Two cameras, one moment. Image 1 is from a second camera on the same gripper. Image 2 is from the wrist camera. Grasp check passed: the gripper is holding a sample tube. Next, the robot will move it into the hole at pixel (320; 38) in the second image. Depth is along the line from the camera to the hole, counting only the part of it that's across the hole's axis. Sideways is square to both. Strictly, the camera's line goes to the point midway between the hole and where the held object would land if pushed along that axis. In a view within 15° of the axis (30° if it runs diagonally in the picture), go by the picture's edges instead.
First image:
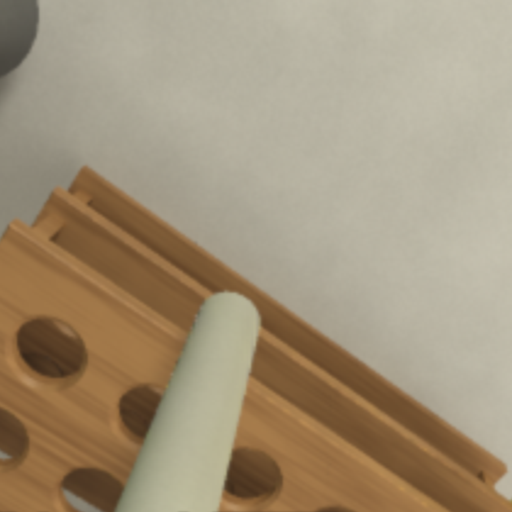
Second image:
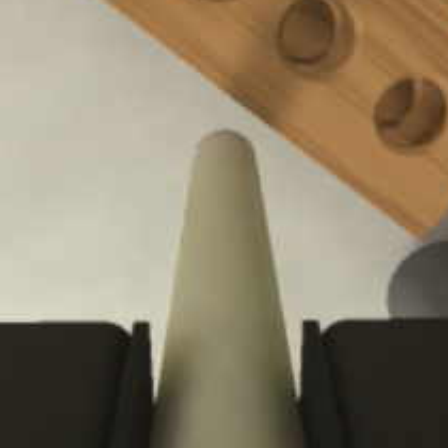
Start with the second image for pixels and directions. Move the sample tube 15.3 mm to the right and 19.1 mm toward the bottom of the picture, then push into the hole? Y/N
No. That move goes the wrong way. Move the sample tube 15.3 mm to the right and 19.1 mm toward the top of the picture. Then slide it straight in.
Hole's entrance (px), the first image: [148, 419]
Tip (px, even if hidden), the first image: [229, 320]
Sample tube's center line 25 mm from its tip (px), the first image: [209, 380]
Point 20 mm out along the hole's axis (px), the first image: [124, 475]
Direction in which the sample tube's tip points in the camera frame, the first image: [0.00, -0.46, 0.89]
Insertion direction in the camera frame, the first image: [0.00, -0.46, 0.89]
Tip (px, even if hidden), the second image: [224, 159]
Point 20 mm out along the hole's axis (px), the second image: [336, 50]
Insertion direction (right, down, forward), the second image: [-0.01, -0.36, 0.93]
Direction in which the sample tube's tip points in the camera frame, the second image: [-0.01, -0.36, 0.93]
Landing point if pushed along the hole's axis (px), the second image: [224, 156]
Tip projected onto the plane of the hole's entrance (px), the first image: [230, 316]
